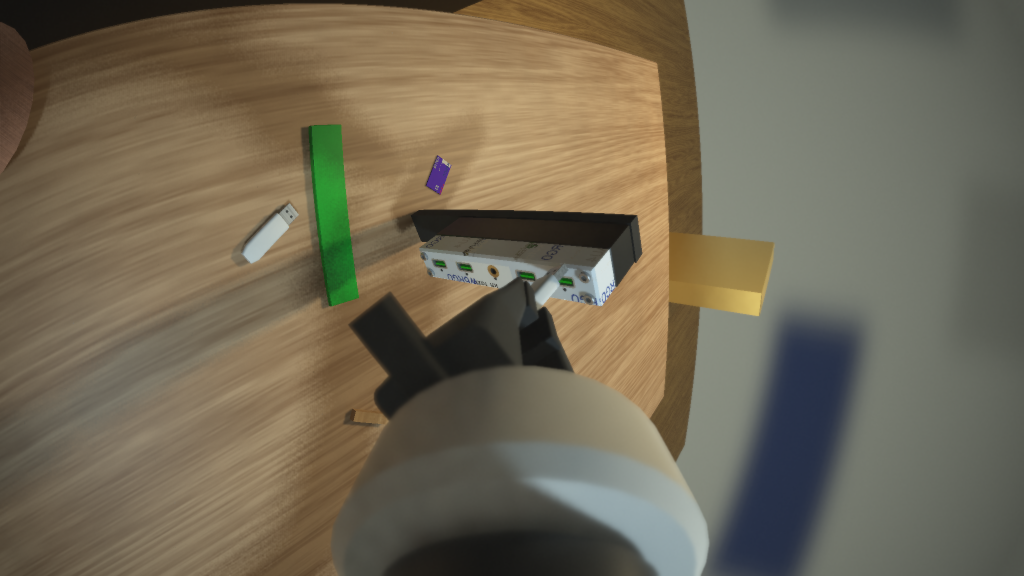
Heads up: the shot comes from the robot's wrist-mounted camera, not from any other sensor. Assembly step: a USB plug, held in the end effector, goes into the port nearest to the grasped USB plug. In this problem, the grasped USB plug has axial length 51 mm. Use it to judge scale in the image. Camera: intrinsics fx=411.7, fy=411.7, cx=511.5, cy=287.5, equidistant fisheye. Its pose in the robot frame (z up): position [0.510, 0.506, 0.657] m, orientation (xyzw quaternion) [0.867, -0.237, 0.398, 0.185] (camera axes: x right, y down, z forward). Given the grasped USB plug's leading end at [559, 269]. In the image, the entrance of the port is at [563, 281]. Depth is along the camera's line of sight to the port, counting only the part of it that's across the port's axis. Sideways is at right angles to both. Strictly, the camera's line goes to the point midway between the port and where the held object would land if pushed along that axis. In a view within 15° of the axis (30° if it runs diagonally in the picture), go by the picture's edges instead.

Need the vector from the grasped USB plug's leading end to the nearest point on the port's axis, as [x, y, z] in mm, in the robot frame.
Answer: [0.0, -8.6, -0.3]
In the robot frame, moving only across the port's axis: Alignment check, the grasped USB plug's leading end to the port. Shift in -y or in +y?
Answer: -y
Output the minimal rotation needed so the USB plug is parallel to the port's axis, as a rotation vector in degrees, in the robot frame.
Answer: [0, 0, -2]
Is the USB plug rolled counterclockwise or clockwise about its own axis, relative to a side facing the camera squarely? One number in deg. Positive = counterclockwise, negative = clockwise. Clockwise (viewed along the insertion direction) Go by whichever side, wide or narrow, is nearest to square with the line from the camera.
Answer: -17.9
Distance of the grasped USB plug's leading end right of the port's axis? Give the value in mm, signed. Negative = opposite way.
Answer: -5.9
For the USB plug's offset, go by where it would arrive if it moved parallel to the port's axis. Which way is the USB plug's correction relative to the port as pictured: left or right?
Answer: Right
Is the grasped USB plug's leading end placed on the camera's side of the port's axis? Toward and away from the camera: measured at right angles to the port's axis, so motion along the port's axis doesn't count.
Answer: Yes
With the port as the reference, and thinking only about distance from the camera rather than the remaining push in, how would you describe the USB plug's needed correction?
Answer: Further from the camera
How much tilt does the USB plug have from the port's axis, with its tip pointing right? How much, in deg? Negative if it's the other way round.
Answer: -1.2
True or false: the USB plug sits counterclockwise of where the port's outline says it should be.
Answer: True.
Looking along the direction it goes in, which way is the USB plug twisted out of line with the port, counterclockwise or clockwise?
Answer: It's twisted 26.7° counterclockwise out of line.
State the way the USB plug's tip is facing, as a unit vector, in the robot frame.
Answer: [1.00, 0.03, 0.00]
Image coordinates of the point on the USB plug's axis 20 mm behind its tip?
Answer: [539, 291]
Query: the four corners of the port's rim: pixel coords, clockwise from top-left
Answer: [552, 275], [572, 278], [574, 286], [554, 283]
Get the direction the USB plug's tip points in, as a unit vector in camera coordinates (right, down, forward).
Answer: [0.56, -0.58, 0.59]
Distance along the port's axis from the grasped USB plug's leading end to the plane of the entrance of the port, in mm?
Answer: 1.4 mm
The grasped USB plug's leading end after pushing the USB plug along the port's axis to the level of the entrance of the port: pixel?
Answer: [560, 268]
